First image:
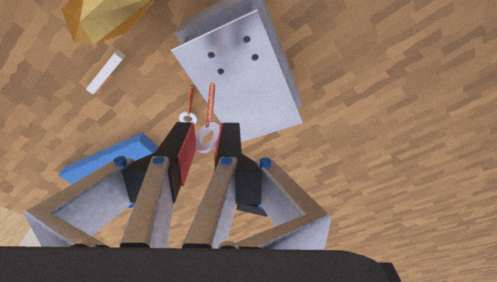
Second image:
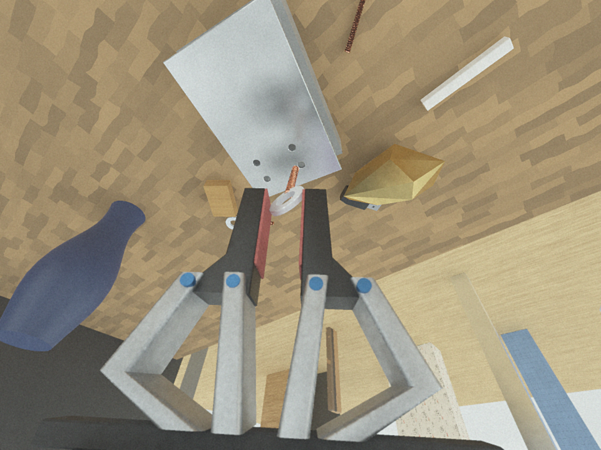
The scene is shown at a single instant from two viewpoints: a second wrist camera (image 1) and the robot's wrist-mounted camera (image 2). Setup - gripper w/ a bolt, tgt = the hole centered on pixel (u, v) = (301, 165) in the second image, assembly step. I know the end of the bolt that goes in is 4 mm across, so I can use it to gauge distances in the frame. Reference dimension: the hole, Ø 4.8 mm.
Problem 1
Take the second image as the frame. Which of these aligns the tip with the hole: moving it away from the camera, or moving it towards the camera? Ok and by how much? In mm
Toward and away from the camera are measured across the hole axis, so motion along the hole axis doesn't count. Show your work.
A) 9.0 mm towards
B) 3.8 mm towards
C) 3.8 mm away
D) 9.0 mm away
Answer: The second image: tip at (295, 168), hole at (301, 165)
The first image: tip at (212, 84), hole at (211, 55)
Let g be the gap along the axis, d the offset away from the second image's camera, and s the offset to the right in the second image
s ≈ -3.2 mm
In the second image it looks 2.2 mm out along the axis: 0.5 g + 0.87 d + 0.02 s = 2.2
In the first image it looks 16.7 mm out along the axis: 0.47 g - 0.86 d + 0.17 s = 16.7
Solving: g = 20.2 mm, d = -9.0 mm
Answer: D
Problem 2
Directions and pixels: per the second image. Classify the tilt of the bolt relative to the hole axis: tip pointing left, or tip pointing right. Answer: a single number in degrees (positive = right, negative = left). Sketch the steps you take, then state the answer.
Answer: Tip at (295, 168)
30 mm back along its center line: (289, 190)
If it were straight, that would be at (291, 201)
The difference has a component of 3.1 px left
At about 2.12 px/mm, that's 3.1 / 2.12 = 1.5 mm
Its tail end leans asin(1.5 / 30) = 3° that way, so its tip points right
Answer: +3
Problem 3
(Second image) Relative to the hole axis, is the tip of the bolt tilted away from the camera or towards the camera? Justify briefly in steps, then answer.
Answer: If it were straight, the bolt would be seen about 31° from end-on
It's seen about 20° from end-on
Its tail end leans 31 - 20 = 11° towards the camera, so its tip points away from the camera
Answer: away
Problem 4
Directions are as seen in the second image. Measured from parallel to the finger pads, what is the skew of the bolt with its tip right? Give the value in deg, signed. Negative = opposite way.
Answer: +1
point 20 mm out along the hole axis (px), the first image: (207, 71)
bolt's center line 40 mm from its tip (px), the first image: (208, 136)
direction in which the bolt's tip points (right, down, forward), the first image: [-0.01, -0.82, 0.57]
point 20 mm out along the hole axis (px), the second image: (299, 182)
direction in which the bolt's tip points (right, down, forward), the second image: [0.08, -0.52, 0.85]
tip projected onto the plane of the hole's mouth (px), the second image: (297, 151)
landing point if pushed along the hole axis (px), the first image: (215, 68)
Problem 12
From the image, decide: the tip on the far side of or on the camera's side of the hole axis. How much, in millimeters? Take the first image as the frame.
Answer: far side, 8.3 mm
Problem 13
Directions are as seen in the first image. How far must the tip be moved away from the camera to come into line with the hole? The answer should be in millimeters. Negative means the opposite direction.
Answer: -8.3
